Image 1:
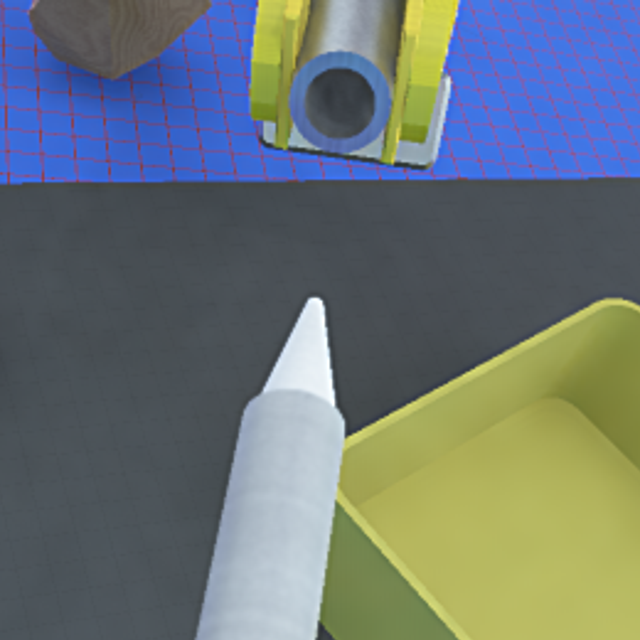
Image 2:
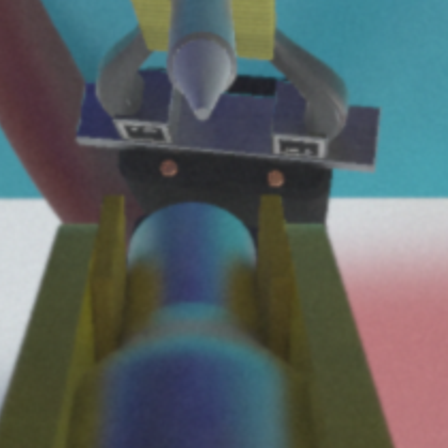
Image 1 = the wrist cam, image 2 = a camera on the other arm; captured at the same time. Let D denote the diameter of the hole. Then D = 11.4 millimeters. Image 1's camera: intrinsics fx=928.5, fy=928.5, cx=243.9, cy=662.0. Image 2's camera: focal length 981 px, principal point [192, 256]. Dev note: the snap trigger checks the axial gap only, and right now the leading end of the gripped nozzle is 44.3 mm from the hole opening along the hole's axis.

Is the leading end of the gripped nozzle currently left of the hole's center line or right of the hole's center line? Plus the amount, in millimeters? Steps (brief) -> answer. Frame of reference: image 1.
Tip at [315, 304], hole at [339, 104]
Gap along the axis ≈ 44.3 mm
Pushed straight in, it lands at [349, 112]
Its miss has a component of 11.5 px right
Scale that way ≈ 6.29 px/mm
Offset = 11.5 / 6.29 = 1.8 mm
Answer: 1.8 mm right
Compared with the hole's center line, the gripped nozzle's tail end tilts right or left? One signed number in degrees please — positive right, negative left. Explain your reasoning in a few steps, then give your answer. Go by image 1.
Tip at [315, 304]
50 mm back along its center line: [260, 614]
If it were straight, that would be at [259, 611]
The difference has a component of 1.8 px right
At about 8.88 px/mm, that's 1.8 / 8.88 = 0.2 mm
Its tail end leans asin(0.2 / 50) = 0° that way
Answer: 0
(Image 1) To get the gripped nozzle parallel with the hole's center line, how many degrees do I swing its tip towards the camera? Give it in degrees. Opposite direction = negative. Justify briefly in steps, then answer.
Tip at [315, 304]
50 mm back along its center line: [260, 614]
If it were straight, that would be at [259, 611]
The difference has a component of 2.6 px away from the camera
At about 4.56 px/mm, that's 2.6 / 4.56 = 0.6 mm
Its tail end leans asin(0.6 / 50) = 1° that way, so its tip points towards the camera
Answer: -1
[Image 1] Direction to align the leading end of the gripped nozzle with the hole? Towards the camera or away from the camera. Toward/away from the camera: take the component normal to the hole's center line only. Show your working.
Tip at [315, 304], hole at [339, 104]
Gap along the axis ≈ 44.3 mm
Pushed straight in, it lands at [349, 112]
Its miss has a component of 5.8 px away from the camera
Scale that way ≈ 6.3 px/mm
Offset = 5.8 / 6.3 = 0.9 mm
Answer: towards
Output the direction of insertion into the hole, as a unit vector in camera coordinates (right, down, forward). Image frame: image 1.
[0.16, -0.87, 0.46]
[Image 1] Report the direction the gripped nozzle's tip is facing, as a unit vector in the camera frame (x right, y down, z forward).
[0.16, -0.88, 0.45]
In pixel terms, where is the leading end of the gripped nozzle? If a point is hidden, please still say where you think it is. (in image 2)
[202, 114]
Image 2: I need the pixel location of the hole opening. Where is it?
[191, 258]
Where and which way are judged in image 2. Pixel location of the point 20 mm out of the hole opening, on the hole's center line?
[191, 186]
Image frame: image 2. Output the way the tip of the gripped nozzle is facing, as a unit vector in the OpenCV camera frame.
[0.00, 0.53, -0.85]
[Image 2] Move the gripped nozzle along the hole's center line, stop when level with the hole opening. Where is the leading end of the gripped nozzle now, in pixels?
[205, 251]
